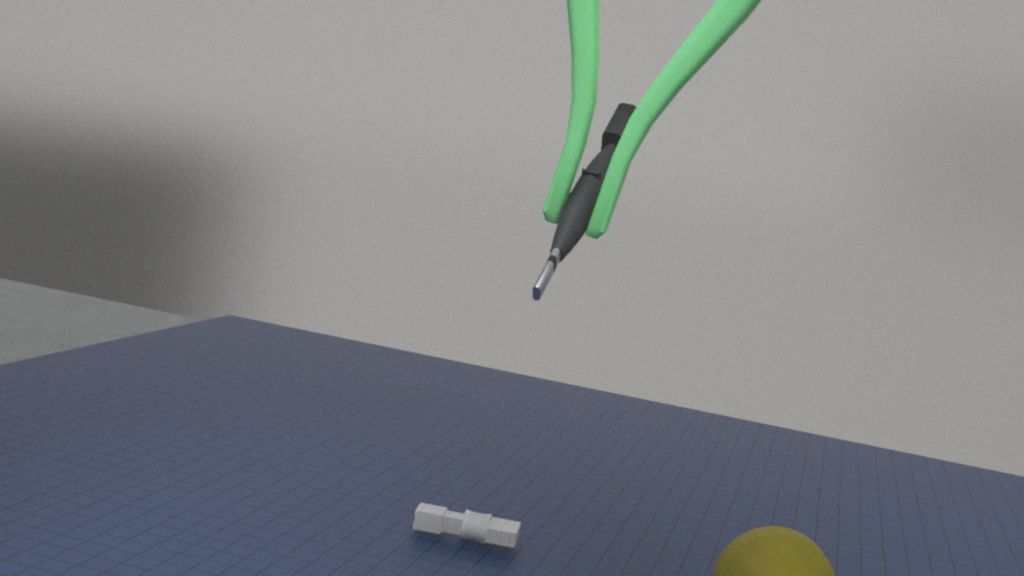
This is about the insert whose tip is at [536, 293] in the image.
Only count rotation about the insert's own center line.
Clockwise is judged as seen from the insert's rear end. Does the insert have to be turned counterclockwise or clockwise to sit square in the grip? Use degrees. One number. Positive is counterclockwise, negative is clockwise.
10
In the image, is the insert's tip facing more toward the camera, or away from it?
toward
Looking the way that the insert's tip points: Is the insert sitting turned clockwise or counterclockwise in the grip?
clockwise
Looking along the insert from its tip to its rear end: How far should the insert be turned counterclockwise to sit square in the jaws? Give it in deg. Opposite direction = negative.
-10
